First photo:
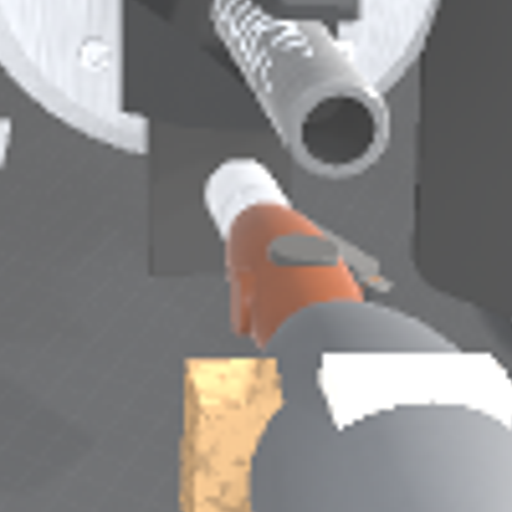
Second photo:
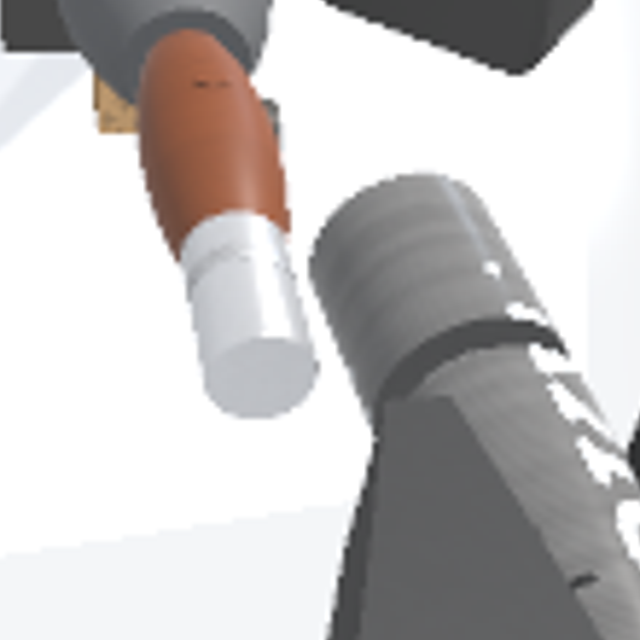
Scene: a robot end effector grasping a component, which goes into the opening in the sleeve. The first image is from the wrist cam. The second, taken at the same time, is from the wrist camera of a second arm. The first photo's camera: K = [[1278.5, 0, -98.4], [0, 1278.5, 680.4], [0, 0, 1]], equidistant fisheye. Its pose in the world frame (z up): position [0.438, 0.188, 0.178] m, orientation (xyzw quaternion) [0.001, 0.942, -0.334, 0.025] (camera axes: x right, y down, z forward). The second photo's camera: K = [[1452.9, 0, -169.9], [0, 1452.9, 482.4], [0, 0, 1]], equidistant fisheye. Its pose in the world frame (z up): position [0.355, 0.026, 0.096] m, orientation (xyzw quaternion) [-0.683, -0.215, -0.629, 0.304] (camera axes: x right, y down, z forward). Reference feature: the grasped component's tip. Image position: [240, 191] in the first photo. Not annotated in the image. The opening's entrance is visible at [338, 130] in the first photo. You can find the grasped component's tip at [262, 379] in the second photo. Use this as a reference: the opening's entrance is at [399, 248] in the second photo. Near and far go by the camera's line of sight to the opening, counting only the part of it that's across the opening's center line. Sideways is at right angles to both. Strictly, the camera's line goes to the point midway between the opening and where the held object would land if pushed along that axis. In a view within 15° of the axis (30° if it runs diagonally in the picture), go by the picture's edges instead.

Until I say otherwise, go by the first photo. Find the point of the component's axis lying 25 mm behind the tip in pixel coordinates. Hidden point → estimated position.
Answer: [301, 304]

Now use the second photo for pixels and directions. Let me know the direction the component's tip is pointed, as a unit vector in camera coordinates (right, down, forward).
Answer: [-0.06, 0.73, -0.68]

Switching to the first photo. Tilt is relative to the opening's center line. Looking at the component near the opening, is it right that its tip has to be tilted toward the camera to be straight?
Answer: Yes

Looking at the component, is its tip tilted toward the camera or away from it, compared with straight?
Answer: away

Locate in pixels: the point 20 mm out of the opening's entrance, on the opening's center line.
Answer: [401, 229]

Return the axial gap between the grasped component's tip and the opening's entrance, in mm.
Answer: 0.4

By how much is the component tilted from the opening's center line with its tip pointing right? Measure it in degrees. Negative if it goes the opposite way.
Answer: -2

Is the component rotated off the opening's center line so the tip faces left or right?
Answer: Left

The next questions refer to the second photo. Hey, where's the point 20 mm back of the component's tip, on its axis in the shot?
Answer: [214, 175]

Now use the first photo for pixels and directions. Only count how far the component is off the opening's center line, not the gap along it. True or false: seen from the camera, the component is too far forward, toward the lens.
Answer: False

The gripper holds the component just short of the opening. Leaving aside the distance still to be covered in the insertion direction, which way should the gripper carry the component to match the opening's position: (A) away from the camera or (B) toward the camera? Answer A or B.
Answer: B

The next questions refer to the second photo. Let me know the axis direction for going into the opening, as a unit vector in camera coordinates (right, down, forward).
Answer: [0.03, 0.73, -0.68]

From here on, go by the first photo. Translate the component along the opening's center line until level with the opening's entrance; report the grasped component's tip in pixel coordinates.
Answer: [239, 190]

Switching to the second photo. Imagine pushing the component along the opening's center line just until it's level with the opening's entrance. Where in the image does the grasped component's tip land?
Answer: [263, 384]
